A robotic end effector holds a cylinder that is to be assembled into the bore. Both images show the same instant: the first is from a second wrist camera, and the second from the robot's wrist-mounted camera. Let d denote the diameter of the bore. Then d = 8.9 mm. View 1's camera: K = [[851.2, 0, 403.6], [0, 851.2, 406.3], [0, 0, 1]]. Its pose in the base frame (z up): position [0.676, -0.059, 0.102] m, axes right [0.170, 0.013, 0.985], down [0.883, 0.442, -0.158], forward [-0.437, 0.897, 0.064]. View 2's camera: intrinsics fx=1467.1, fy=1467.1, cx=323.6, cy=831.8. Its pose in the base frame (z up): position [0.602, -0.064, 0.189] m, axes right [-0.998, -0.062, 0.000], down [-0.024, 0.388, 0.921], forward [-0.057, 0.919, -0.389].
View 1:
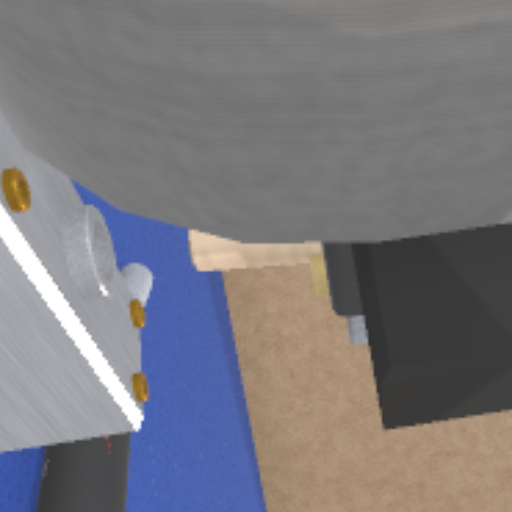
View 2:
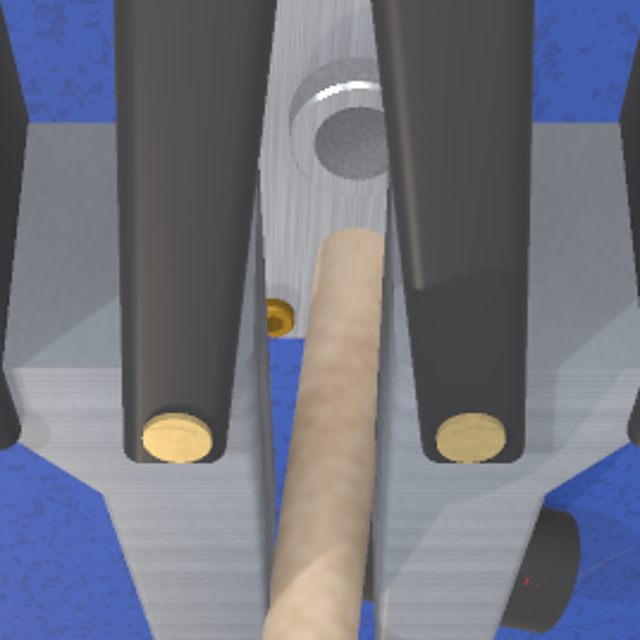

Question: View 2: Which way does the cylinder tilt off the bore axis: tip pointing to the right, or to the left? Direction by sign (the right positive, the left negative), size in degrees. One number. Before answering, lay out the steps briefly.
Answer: Tip at x=358, y=257
30 mm back along its center line: x=326, y=505
If it were straight, that would be at x=361, y=516
The difference has a component of 34.4 px to the left
At about 11.27 px/mm, that's 34.4 / 11.27 = 3.1 mm
Its tail end leans asin(3.1 / 30) = 6° that way, so its tip points to the right
Answer: 6
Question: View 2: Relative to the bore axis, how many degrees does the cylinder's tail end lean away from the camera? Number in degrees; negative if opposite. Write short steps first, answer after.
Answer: Tip at x=358, y=257
30 mm back along its center line: x=326, y=505
If it were straight, that would be at x=361, y=516
The difference has a component of 9.1 px nearer to the camera
At about 6.66 px/mm, that's 9.1 / 6.66 = 1.4 mm
Its tail end leans asin(1.4 / 30) = 3° that way, so its tip points further from the camera
Answer: -3
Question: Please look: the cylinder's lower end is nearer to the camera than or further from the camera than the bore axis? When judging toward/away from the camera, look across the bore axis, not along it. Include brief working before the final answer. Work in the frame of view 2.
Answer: View 2: tip at x=358, y=257, bore at x=358, y=144
View 1: tip at x=194, y=245, bore at x=103, y=251
Let g be the gap along the axis, d the offset away from view 2's camera, and s the offset to the right in view 2
s ≈ -0.2 mm
In view 2 it looks 9.9 mm out along the axis: 0.67 g + 0.74 d = 9.9
In view 1 it looks 13.0 mm out along the axis: 0.97 g + 0.2 d + 0.13 s = 13.0
Solving: g = 13.1 mm, d = 1.5 mm
Answer: further
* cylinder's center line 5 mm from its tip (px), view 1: x=226, y=242
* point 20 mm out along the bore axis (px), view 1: x=237, y=232
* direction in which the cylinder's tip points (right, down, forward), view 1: [-1.00, 0.08, 0.01]
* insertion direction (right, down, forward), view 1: [-0.99, 0.16, -0.06]
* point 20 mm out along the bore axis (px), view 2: x=360, y=301
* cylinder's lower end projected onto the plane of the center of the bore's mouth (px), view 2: x=357, y=157
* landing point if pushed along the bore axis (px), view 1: x=107, y=258
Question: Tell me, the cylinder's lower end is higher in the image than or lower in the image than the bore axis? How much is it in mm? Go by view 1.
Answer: lower, 1.0 mm
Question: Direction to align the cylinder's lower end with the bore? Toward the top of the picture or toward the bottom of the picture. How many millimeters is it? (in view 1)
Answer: up, 1.0 mm
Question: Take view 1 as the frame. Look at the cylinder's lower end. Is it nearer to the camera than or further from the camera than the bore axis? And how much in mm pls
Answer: further, 1.2 mm
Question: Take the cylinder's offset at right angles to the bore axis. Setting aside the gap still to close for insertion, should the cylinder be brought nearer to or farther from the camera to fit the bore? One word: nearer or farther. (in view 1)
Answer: nearer
